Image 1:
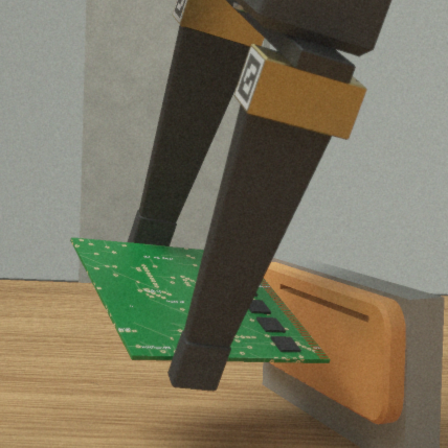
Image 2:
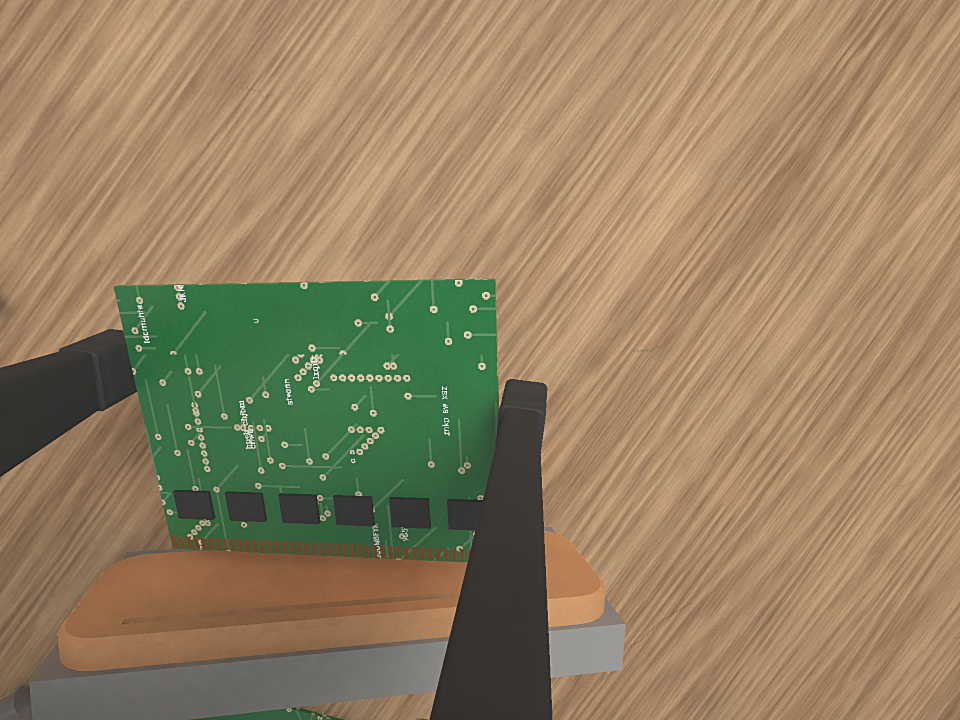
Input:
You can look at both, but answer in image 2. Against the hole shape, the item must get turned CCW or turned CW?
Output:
CCW

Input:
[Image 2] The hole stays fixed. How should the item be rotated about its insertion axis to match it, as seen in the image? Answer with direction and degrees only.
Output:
counterclockwise 19.4 degrees

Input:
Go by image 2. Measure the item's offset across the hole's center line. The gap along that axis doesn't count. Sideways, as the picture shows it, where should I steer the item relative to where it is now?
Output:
Further left

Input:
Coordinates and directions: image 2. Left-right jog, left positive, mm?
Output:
4.8 mm

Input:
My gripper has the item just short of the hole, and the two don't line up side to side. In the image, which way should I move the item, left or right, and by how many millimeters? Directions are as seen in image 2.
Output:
Left, 4.8 mm

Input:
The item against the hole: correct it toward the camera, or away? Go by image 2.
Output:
toward the camera

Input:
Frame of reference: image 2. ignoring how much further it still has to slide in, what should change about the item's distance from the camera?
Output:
make it closer

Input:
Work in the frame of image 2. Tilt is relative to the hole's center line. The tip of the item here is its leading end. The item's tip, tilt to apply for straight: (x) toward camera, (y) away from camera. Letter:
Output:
x

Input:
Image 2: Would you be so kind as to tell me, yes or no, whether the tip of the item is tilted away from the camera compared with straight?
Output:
Yes

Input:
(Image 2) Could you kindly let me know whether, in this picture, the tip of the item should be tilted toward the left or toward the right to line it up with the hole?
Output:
The tip should be tilted toward the left.
